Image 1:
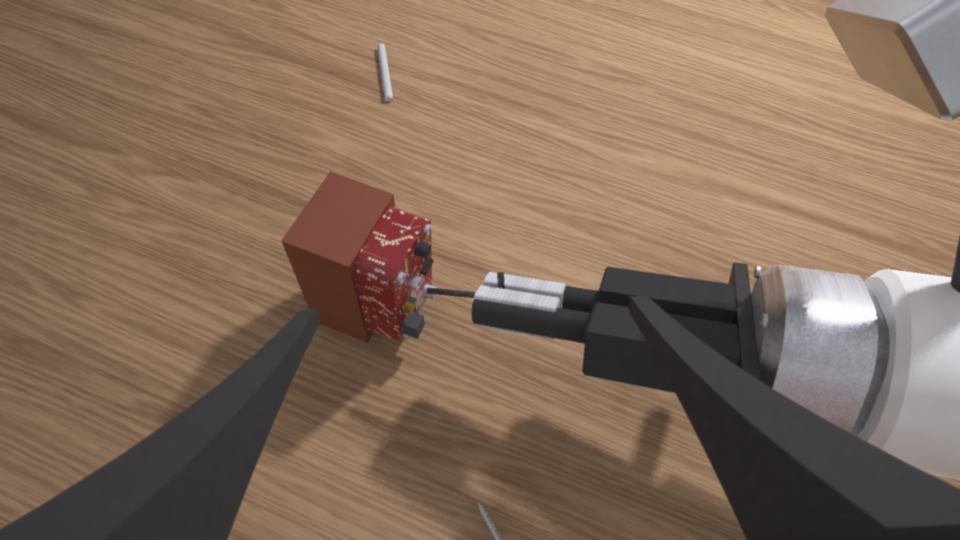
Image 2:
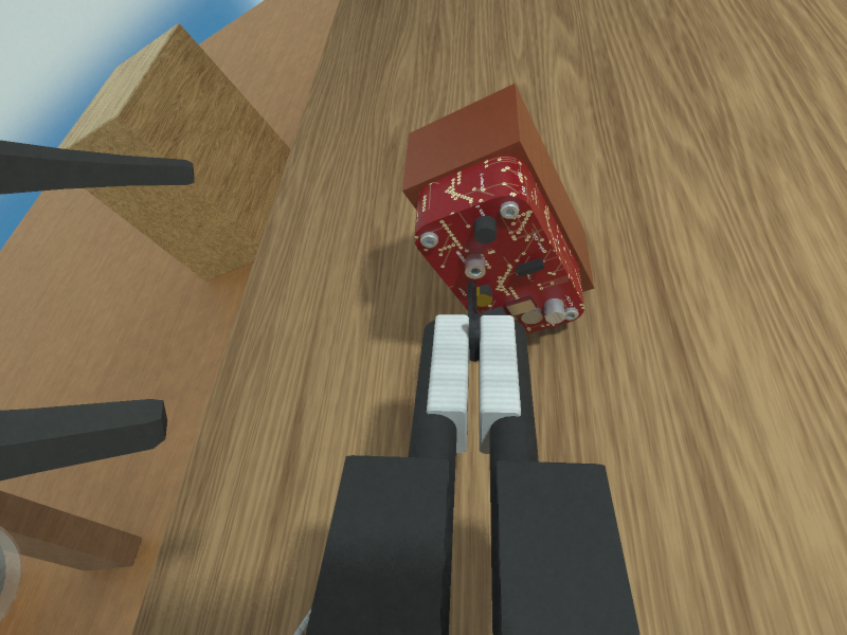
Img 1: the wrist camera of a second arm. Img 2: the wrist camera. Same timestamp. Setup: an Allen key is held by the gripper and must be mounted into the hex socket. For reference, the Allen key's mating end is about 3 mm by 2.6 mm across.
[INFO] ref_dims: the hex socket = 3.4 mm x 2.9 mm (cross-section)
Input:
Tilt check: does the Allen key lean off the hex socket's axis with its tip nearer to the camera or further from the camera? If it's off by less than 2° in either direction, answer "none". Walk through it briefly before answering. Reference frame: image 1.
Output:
If it were straight, the Allen key would be seen about 78° from end-on
It's seen about 69° from end-on
Its tail end leans 78 - 69 = 9° nearer to the camera, so its tip points further from the camera
So: Further
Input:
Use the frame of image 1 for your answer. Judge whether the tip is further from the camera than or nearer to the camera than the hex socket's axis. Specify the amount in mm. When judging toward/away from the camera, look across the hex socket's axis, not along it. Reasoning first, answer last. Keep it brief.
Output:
Image 1: tip at [427, 290], hex socket at [419, 284]
Image 2: tip at [471, 284], hex socket at [475, 271]
Let g be the gap along the axis, d the offset away from image 1's camera, and s the offset downward in image 1
s ≈ 1.1 mm
In image 1 it looks 4.2 mm out along the axis: 0.97 g + 0.23 d = 4.2
In image 2 it looks -1.1 mm across the axis (right is positive): 0.79 d - 0.61 s = -1.1
Solving: g = 4.5 mm, d = -0.5 mm
So: 0.5 mm nearer
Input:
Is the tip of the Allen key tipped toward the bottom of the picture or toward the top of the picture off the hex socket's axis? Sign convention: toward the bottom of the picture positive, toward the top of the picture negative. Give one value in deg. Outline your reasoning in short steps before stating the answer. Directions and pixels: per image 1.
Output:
Tip at [427, 290]
20 mm back along its center line: [471, 294]
If it were straight, that would be at [470, 307]
The difference has a component of 11.8 px toward the top of the picture
At about 2.38 px/mm, that's 11.8 / 2.38 = 5.0 mm
Its tail end leans asin(5.0 / 20) = 14° that way, so its tip points toward the bottom of the picture
So: +14
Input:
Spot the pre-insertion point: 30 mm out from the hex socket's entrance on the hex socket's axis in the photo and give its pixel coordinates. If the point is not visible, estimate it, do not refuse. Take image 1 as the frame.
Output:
[483, 309]
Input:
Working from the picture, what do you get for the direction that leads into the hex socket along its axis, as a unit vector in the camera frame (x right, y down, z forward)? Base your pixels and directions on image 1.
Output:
[-0.93, -0.35, 0.15]
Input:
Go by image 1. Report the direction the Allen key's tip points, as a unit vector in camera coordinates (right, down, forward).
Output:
[-0.96, -0.08, 0.28]
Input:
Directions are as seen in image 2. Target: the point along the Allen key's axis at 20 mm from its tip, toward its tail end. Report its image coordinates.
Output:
[473, 323]
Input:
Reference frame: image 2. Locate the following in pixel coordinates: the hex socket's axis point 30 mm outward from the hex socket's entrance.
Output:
[475, 353]
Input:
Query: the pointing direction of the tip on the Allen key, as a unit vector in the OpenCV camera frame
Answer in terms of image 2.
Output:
[0.05, -0.58, 0.81]
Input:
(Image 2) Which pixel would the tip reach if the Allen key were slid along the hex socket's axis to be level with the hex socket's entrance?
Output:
[471, 273]
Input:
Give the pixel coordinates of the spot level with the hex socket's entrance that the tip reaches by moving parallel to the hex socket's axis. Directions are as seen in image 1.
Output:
[417, 286]
